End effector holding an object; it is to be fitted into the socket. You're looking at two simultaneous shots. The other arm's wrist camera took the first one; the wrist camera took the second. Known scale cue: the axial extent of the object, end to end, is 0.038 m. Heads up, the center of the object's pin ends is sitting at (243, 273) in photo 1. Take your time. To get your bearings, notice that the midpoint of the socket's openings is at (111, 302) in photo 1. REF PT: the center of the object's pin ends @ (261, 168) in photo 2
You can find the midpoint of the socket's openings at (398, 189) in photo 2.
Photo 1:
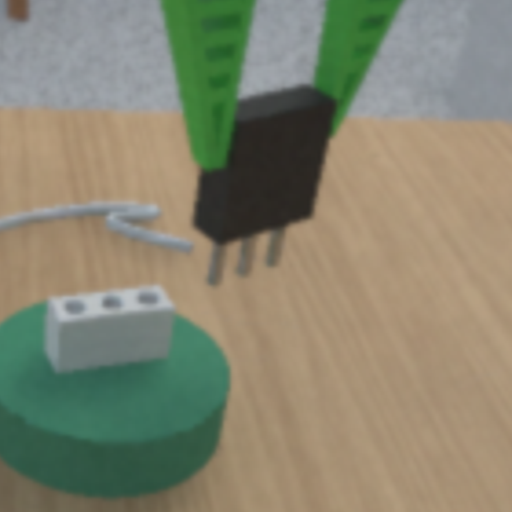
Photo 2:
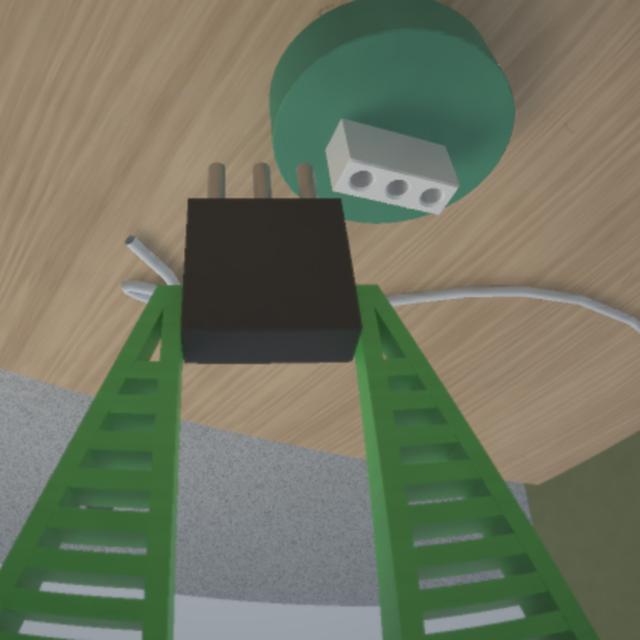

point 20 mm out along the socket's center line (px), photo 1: (119, 215)
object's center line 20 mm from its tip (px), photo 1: (259, 186)
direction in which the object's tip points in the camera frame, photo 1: [-0.06, 0.79, 0.61]
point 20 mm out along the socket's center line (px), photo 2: (418, 267)
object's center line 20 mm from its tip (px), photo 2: (265, 253)
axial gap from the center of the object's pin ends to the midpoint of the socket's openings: 3.6 mm
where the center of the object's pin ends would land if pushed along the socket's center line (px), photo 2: (260, 155)
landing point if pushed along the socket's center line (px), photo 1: (240, 287)

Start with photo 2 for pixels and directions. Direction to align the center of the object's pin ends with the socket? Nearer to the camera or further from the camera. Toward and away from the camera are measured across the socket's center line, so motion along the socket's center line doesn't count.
further

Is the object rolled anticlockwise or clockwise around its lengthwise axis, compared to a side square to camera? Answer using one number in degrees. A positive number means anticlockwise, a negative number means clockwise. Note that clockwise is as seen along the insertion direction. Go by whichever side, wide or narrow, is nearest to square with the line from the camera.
-4.6

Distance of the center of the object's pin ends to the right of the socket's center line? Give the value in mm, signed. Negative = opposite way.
-24.8

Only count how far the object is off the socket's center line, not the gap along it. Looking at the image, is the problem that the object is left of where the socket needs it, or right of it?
It's left of it.

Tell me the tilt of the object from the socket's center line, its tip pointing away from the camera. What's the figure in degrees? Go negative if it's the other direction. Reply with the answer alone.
0.0

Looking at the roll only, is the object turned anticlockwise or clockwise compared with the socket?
anticlockwise

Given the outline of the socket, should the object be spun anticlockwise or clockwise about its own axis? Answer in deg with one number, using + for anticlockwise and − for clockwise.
-16.1

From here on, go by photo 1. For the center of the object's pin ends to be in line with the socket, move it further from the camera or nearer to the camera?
nearer
